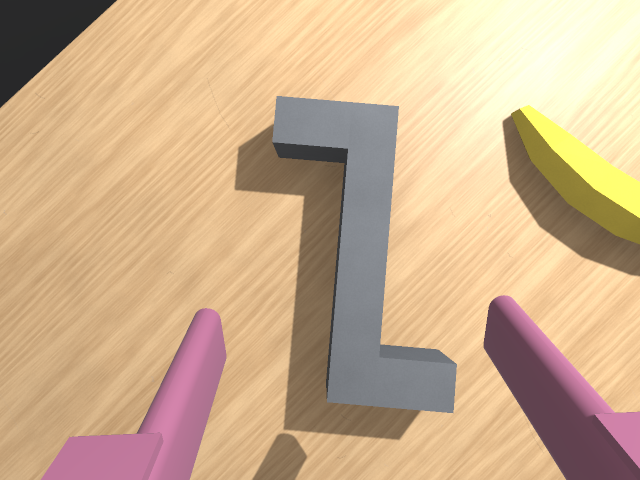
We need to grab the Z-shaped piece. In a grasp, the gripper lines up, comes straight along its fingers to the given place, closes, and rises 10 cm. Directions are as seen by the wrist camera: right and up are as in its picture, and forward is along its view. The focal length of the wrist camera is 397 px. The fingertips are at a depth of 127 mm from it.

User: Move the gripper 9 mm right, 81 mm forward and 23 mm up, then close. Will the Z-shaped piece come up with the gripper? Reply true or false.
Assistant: true

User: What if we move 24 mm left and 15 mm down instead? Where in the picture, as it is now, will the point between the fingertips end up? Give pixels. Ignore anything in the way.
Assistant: (280, 378)

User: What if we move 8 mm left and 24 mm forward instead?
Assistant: (327, 316)

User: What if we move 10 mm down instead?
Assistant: (355, 363)

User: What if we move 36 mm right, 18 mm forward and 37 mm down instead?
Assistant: (448, 421)
